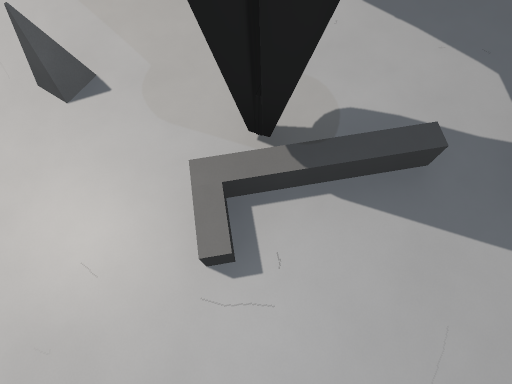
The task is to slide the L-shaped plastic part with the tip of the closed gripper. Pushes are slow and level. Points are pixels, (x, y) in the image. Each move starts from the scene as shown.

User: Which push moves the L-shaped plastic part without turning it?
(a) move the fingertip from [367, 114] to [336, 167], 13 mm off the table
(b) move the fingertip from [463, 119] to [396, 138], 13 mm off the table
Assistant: (b)

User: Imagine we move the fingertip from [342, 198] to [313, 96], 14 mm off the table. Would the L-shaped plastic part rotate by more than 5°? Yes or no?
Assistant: Yes

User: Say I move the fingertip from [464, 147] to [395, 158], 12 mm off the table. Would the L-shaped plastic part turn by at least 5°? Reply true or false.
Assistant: false

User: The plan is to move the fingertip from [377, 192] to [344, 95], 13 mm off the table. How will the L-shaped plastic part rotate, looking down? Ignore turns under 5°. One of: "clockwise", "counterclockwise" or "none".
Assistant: counterclockwise

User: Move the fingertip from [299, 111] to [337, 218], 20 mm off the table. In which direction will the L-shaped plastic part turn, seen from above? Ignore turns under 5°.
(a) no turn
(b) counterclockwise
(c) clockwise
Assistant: c

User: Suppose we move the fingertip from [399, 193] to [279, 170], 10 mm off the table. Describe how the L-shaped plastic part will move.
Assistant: It slides, and turns counterclockwise by about 15° (seen from above).

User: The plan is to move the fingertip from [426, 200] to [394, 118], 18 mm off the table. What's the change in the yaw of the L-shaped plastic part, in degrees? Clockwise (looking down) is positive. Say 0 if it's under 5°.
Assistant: -20

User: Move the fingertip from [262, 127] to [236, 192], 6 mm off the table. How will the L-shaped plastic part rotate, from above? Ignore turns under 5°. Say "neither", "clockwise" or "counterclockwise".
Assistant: counterclockwise

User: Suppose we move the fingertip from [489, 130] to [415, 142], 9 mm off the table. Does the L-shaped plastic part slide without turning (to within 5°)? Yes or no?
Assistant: Yes

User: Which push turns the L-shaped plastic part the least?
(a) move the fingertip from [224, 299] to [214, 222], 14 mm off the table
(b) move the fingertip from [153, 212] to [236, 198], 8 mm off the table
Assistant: (b)
